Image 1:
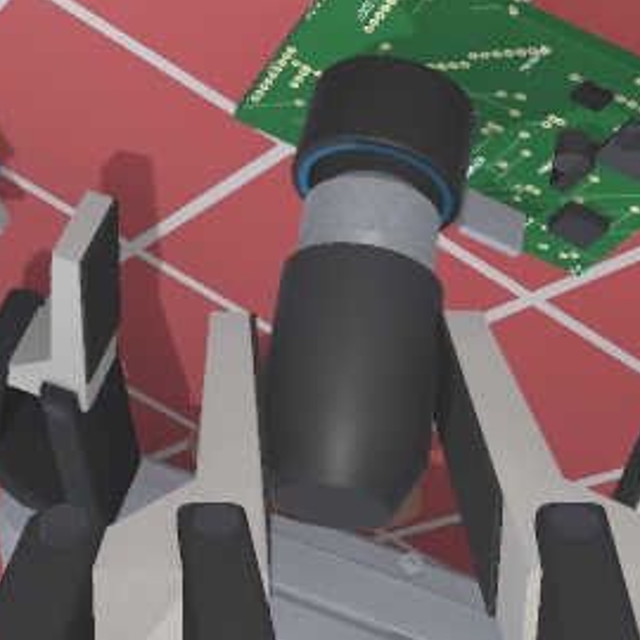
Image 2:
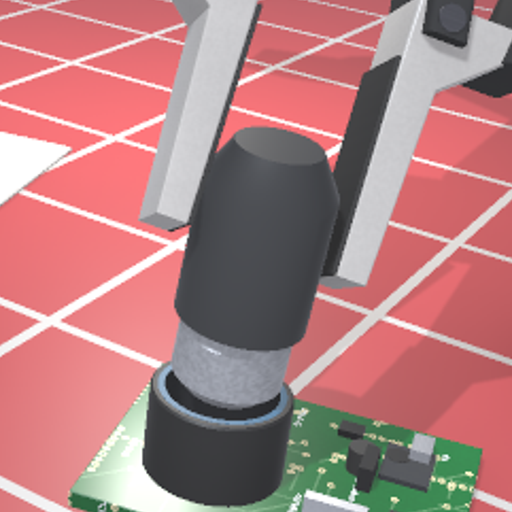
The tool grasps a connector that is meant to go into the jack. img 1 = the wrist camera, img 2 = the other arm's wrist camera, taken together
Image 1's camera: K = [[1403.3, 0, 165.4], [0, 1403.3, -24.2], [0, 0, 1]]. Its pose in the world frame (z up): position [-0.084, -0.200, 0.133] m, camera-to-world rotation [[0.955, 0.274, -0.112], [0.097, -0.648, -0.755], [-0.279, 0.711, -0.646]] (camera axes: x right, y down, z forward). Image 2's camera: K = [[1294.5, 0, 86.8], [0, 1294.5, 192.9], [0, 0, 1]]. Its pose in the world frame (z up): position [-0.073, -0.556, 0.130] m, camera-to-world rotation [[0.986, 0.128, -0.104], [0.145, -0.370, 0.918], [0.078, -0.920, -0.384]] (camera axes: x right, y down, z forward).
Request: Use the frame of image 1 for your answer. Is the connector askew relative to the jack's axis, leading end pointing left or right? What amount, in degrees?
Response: Left, 4 degrees

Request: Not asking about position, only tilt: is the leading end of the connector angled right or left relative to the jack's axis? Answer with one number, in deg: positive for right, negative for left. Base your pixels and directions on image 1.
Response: -4

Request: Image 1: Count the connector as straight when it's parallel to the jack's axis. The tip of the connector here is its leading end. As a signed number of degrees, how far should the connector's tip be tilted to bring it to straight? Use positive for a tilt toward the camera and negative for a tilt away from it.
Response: -2°

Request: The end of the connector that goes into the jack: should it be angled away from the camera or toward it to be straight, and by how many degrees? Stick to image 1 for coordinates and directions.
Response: Away from the camera, 2°
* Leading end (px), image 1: (373, 196)
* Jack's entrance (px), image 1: (374, 191)
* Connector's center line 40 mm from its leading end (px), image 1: (337, 473)
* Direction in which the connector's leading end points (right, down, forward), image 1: [0.21, -0.75, 0.63]
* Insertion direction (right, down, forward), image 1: [0.28, -0.71, 0.65]
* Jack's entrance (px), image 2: (222, 388)
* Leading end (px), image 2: (223, 385)
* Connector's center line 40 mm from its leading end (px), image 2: (274, 170)
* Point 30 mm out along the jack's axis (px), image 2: (244, 226)
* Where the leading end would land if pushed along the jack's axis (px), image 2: (222, 389)
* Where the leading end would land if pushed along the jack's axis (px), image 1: (374, 192)

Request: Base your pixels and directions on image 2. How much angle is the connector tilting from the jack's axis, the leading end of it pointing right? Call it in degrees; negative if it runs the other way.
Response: -5
